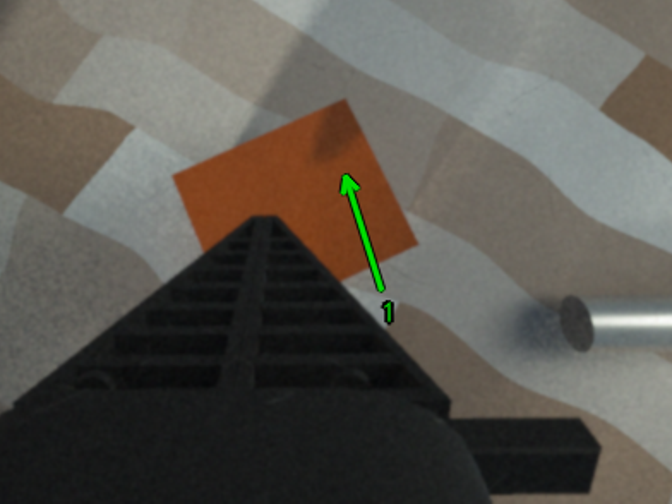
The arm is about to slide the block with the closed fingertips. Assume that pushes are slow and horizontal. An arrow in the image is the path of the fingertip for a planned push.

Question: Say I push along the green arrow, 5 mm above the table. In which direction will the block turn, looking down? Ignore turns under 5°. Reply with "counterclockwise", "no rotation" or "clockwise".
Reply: counterclockwise

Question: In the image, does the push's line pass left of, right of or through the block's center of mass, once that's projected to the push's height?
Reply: Right of it

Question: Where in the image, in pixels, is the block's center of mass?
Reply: (293, 215)

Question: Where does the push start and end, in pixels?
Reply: From (381, 289) to (345, 177)
